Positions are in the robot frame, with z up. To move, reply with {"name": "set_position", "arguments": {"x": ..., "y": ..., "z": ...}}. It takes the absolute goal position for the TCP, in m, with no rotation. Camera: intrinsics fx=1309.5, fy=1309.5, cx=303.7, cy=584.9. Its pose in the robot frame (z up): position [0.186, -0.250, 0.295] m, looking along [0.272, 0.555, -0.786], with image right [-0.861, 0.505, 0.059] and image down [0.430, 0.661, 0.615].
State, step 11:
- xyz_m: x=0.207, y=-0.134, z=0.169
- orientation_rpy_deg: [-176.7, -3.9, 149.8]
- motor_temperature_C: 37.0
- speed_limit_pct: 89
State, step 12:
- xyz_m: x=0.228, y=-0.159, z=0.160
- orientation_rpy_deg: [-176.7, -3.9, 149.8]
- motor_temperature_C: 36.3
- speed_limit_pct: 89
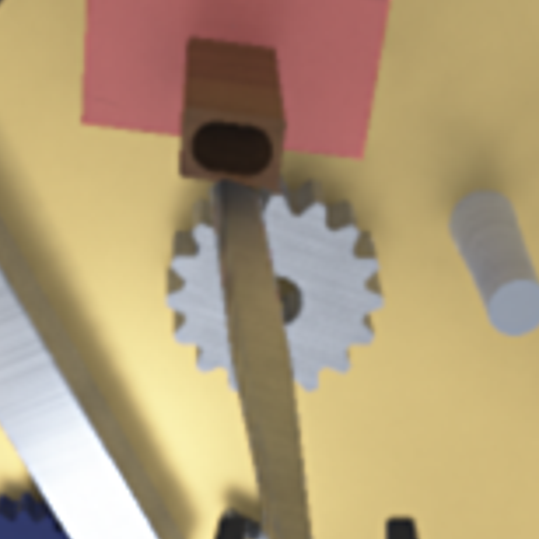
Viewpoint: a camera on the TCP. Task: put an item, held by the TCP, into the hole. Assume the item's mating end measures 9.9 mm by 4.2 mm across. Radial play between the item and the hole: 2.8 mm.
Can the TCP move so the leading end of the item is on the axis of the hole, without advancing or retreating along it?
{"name": "set_position", "arguments": {"x": 0.225, "y": -0.164, "z": 0.160}}
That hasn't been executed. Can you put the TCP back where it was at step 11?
{"name": "set_position", "arguments": {"x": 0.207, "y": -0.134, "z": 0.169}}
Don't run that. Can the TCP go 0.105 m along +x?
{"name": "set_position", "arguments": {"x": 0.333, "y": -0.159, "z": 0.160}}
